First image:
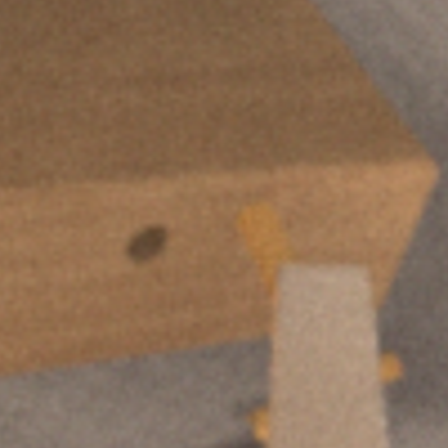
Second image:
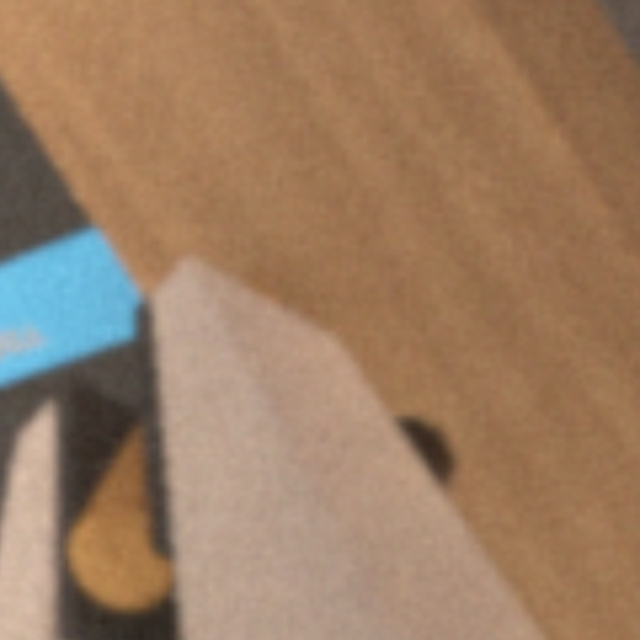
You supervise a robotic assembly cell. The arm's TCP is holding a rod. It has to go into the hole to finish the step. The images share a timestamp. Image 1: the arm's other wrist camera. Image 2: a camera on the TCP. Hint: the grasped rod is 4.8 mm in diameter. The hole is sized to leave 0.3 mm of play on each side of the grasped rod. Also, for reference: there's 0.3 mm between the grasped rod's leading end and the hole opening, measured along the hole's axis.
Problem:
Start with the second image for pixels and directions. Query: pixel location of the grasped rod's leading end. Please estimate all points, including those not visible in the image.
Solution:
(248, 315)
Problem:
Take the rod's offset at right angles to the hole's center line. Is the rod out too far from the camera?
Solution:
No
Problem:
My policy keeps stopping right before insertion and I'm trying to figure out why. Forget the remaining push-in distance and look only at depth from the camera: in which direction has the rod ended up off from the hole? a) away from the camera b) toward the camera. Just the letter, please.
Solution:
b
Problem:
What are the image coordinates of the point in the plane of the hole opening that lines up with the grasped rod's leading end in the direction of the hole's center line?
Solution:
(249, 313)
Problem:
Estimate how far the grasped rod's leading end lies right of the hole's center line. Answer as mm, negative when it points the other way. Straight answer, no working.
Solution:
-12
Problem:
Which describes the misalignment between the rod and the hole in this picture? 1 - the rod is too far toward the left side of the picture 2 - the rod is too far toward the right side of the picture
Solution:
1
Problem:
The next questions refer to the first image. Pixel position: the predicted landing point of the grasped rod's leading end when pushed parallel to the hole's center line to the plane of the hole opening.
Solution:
(251, 211)
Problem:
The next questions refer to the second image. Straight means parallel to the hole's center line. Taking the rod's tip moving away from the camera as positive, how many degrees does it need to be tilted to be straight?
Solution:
-4.3°
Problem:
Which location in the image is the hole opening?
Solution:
(409, 457)
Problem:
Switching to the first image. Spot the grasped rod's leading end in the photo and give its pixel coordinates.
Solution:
(252, 213)
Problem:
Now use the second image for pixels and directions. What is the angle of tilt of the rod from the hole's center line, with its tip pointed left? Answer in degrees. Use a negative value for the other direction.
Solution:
1.6
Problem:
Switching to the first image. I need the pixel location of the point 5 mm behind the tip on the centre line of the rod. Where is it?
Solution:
(269, 245)
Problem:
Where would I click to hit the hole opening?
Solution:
(149, 245)
